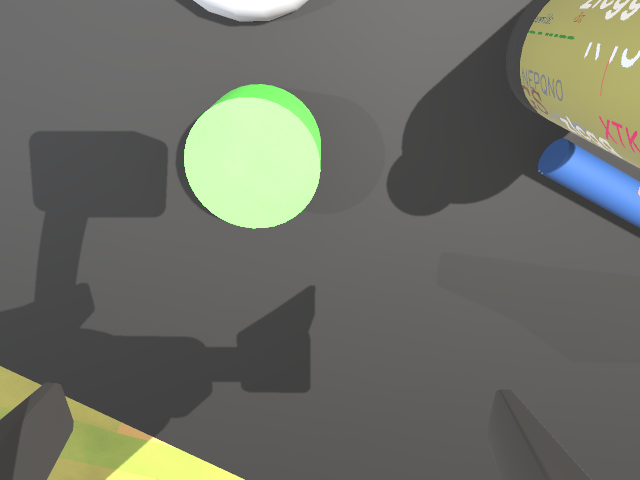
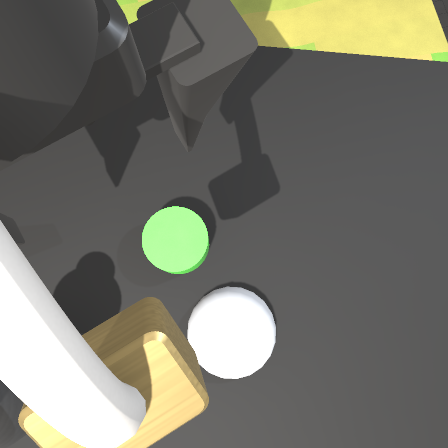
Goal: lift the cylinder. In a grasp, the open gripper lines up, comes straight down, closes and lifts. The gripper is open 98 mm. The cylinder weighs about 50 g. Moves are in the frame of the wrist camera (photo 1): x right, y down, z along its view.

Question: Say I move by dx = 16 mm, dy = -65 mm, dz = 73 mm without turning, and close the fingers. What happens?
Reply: A finger hits the cylinder on the way in.

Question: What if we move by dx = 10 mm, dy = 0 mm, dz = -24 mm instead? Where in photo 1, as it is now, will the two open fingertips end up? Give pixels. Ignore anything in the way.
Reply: [51, 450] and [596, 459]

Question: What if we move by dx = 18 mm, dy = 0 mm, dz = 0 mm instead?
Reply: [145, 403] and [569, 410]

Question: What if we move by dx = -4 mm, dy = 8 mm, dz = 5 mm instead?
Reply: [64, 430] and [469, 436]
